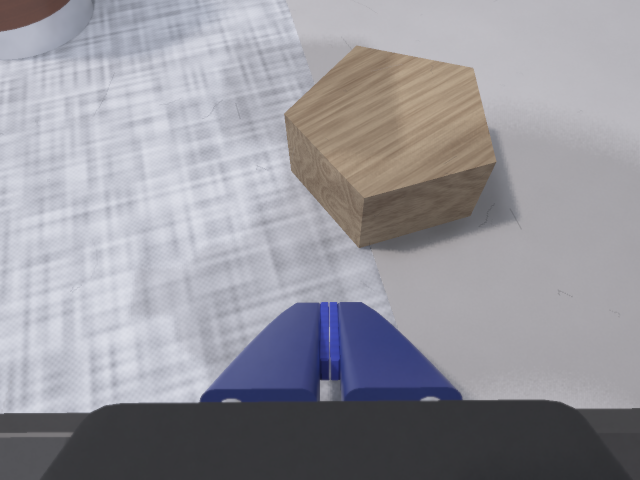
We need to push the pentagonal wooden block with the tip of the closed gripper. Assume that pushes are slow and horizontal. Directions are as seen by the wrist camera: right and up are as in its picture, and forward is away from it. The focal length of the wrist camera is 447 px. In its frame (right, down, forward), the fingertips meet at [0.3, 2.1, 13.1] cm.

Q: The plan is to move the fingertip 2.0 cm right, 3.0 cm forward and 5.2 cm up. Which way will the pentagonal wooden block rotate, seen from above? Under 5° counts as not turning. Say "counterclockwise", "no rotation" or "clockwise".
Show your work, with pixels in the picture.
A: The push goes from [329, 310] to [383, 154].
In the picture, it goes mostly up.
The center of mass is at [389, 143]. Projected to the push's height, it's at [390, 133].
The push's line passes through the center of mass.
Pushing up, through the center of mass, slides it with almost no turn.
Answer: no rotation

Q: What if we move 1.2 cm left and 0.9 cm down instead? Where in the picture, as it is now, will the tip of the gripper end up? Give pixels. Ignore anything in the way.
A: [289, 341]

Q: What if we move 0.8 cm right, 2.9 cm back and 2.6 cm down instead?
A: [368, 447]
